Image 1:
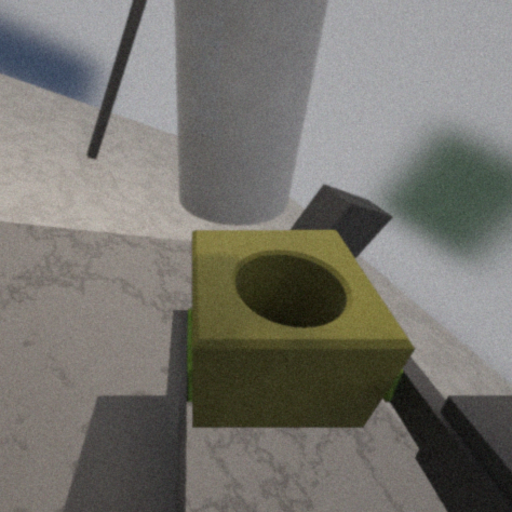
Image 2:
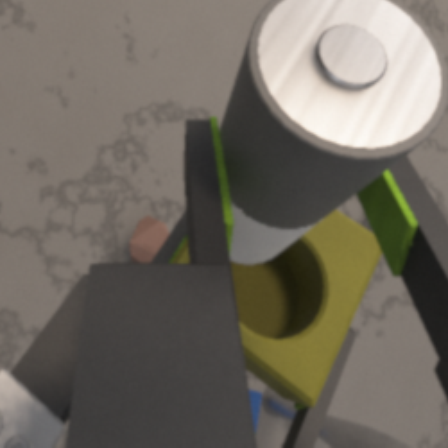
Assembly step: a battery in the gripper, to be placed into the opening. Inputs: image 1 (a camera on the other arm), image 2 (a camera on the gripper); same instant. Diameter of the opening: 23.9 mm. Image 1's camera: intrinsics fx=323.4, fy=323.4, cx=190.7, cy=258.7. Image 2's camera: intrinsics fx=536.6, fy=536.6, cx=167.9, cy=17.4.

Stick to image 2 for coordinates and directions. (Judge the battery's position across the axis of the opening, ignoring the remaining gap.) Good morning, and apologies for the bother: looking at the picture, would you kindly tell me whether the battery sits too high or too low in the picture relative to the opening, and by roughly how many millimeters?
Too high, by 11.3 mm
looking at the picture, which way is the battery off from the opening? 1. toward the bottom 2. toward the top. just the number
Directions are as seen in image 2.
2
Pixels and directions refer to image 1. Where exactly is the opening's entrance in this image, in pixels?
(290, 283)
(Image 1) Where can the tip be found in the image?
(232, 199)
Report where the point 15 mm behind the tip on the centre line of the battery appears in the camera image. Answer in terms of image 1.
(239, 118)
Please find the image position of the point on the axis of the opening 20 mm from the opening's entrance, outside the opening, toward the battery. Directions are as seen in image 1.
(310, 201)
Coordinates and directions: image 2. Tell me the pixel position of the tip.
(244, 211)
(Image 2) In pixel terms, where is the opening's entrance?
(273, 279)
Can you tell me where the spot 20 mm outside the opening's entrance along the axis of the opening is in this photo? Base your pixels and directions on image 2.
(293, 267)
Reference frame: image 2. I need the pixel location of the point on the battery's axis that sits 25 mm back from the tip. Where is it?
(266, 178)
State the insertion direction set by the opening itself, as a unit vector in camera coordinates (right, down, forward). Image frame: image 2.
[-0.03, 0.53, 0.85]
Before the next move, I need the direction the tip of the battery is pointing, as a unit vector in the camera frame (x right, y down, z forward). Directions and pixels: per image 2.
[-0.03, 0.53, 0.85]
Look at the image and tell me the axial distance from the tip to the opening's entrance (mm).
18.2
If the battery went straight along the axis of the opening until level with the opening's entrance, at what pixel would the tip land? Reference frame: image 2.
(233, 228)
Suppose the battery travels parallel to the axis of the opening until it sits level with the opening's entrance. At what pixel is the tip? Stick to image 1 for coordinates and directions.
(226, 271)
